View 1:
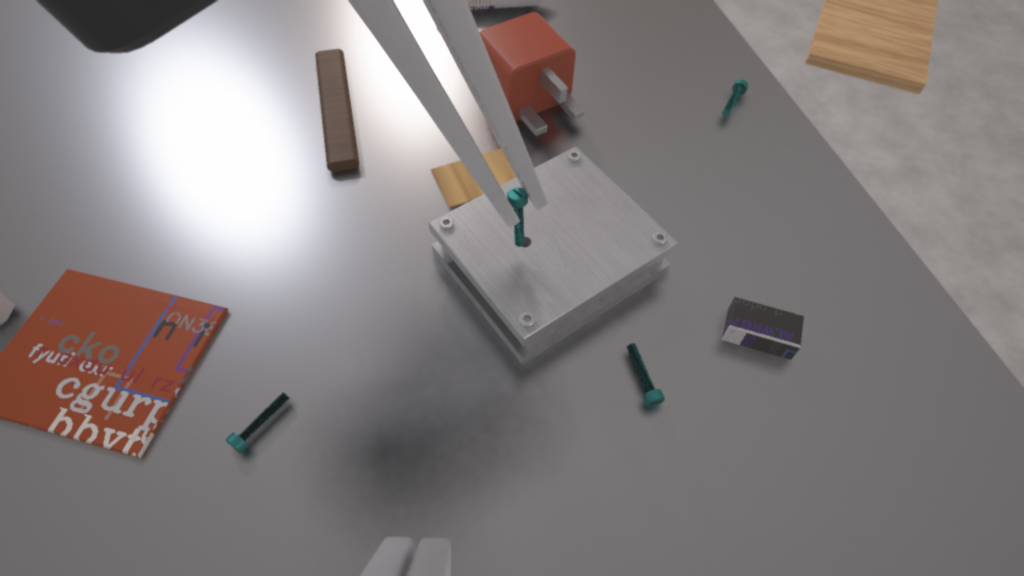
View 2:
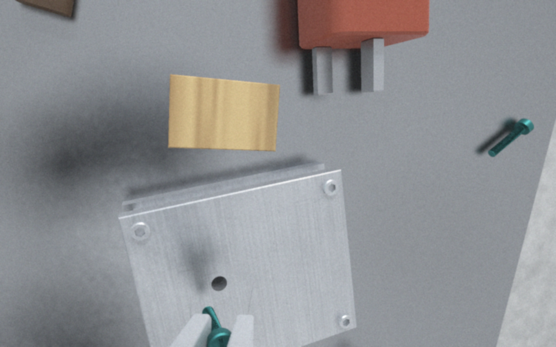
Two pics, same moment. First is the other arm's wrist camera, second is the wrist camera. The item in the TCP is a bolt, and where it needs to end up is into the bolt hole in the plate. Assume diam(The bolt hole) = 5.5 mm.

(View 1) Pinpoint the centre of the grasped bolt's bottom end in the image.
[519, 243]

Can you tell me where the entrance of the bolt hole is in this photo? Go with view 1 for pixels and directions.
[524, 241]

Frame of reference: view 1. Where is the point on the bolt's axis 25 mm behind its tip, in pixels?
[517, 193]

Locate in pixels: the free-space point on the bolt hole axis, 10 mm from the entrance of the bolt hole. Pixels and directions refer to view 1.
[525, 226]

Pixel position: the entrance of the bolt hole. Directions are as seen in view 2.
[219, 283]

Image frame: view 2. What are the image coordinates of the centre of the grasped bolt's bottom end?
[207, 311]

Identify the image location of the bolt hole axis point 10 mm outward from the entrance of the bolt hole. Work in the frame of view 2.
[224, 297]

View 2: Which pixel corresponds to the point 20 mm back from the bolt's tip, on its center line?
[218, 339]

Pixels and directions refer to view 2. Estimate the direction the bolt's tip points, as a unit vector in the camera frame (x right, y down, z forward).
[-0.33, -0.02, 0.94]

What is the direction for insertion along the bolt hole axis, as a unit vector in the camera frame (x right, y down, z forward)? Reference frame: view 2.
[-0.31, -0.17, 0.93]

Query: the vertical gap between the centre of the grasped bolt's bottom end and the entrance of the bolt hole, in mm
8.0 mm

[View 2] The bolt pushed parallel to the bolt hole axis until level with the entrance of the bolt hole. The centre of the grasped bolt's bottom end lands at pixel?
[204, 299]

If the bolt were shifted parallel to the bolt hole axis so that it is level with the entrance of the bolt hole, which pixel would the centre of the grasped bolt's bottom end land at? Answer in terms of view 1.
[519, 255]

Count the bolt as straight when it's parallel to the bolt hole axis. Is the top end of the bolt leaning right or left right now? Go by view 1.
Left

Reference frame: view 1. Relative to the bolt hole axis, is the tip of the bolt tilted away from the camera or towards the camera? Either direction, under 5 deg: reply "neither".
Towards

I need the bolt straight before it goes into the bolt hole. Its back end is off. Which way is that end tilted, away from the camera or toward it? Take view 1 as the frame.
Away from the camera.

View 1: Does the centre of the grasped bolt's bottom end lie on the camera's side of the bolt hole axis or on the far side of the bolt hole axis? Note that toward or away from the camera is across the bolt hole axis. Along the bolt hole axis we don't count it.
Camera's side

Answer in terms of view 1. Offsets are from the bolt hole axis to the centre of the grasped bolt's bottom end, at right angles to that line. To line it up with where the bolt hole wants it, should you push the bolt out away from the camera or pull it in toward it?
Push out
